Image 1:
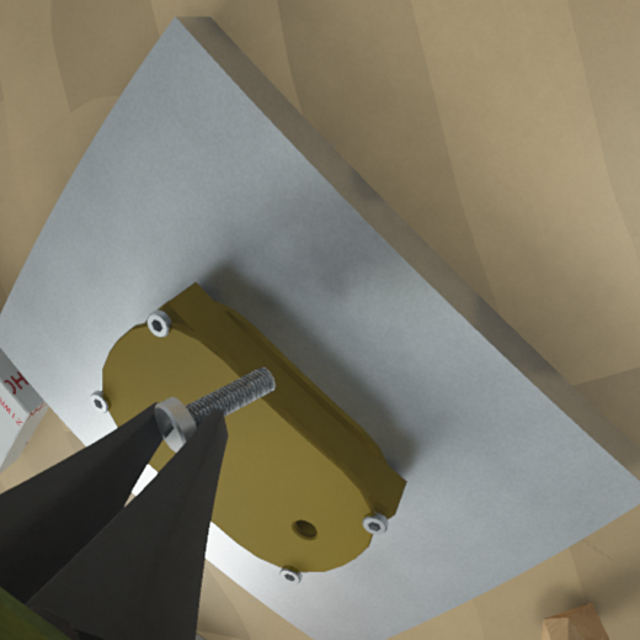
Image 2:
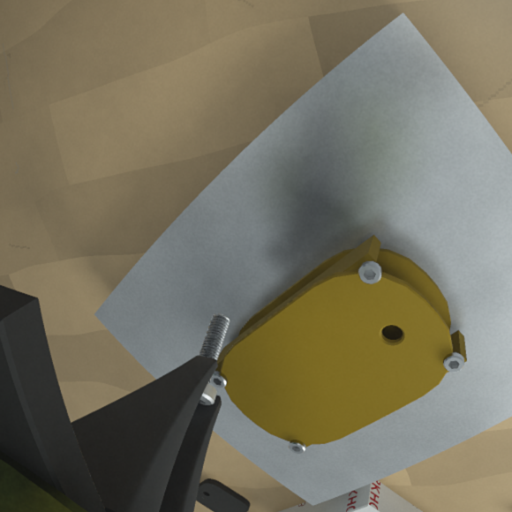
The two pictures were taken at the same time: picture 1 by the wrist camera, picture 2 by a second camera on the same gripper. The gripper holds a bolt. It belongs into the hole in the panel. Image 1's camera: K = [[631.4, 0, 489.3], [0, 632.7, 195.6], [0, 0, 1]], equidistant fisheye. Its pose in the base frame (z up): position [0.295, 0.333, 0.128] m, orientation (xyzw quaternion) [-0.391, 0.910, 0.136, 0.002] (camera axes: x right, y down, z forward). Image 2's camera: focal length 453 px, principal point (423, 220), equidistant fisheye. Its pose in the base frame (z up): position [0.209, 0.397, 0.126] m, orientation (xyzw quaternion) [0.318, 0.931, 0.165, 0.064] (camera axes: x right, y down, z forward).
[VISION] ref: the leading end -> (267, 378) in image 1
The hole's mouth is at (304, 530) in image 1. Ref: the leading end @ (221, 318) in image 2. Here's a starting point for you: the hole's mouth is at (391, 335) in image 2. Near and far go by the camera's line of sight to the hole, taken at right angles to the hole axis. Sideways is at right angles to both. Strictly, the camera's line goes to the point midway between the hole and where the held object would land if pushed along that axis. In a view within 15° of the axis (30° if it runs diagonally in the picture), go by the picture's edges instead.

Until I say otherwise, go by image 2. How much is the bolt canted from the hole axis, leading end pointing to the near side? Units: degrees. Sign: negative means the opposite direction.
+23.8
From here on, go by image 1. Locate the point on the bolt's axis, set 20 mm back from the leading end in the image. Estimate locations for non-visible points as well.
(181, 423)
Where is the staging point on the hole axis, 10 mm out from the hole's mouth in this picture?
(289, 559)
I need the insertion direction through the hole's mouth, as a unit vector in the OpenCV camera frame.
[0.11, -0.25, 0.96]
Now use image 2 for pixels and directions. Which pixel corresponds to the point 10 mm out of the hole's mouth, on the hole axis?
(388, 358)
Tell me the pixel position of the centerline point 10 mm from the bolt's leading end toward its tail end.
(209, 351)
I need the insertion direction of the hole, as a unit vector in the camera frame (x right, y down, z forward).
[0.02, -0.35, 0.94]
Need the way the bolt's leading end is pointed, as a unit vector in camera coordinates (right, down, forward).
[0.06, -0.71, 0.70]
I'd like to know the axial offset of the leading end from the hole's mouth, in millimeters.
5.2 mm
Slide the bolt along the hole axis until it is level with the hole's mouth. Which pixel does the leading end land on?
(228, 308)
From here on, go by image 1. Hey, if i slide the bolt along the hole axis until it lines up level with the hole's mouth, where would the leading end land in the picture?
(278, 365)
